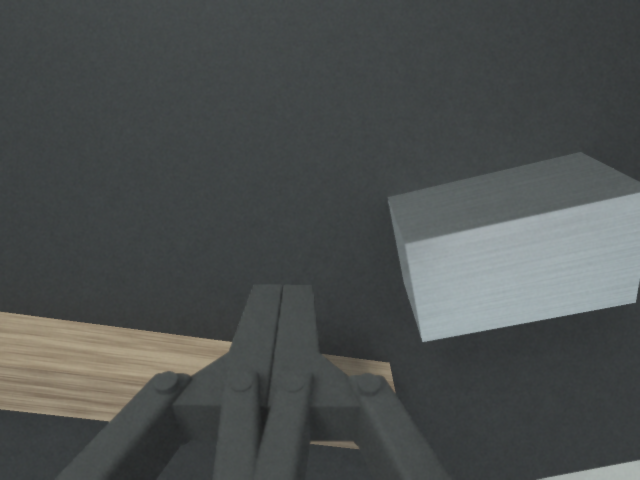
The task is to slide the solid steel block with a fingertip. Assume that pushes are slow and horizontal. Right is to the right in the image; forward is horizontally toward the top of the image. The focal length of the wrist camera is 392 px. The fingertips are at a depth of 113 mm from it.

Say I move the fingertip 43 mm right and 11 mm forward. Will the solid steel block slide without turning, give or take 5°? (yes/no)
yes

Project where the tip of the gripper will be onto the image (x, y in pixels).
(439, 270)

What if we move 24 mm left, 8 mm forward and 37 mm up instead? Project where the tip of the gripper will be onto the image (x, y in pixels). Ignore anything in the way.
(144, 386)
